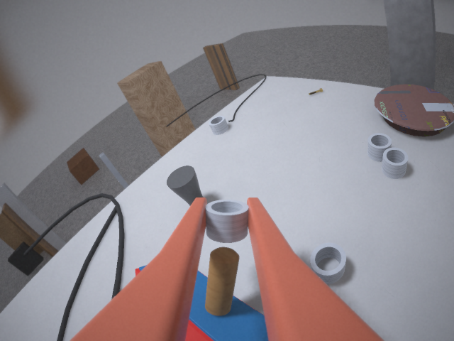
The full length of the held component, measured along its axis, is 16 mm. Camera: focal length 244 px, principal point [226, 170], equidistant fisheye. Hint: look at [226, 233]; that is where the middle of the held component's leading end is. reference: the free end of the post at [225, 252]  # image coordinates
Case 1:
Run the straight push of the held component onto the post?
Not yet. Tilt the held component's back end 6° right, pivoting on its leading end. Move the held component 7 mm towards the camera. Then push it straight on.
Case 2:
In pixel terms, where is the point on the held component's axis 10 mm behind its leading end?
[226, 216]
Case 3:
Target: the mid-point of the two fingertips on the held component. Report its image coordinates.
[226, 208]
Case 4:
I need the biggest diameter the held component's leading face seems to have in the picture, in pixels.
41
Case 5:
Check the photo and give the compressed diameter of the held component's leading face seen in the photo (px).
19
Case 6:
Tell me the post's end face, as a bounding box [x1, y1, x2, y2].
[214, 246, 236, 258]
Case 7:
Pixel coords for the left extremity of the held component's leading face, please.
[206, 232]
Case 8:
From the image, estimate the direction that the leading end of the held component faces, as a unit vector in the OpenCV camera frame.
[0.00, 0.98, 0.22]
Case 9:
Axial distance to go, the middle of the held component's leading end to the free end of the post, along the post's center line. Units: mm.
9 mm
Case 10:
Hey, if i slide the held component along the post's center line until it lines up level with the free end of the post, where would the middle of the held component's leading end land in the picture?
[225, 246]
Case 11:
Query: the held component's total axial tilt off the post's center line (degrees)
7
